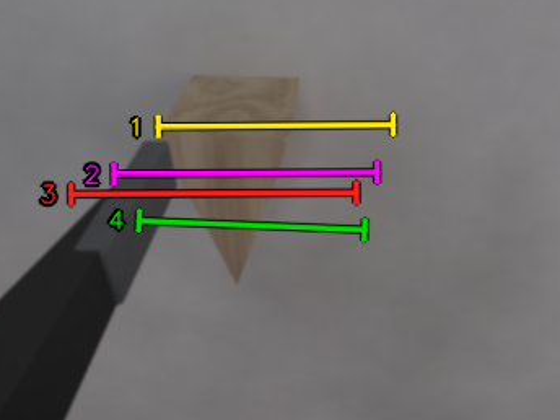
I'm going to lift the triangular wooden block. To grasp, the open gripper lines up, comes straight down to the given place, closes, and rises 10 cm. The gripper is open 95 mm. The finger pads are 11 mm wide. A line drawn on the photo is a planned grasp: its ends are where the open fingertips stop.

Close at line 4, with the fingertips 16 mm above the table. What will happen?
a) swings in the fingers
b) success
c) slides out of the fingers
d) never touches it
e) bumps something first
b
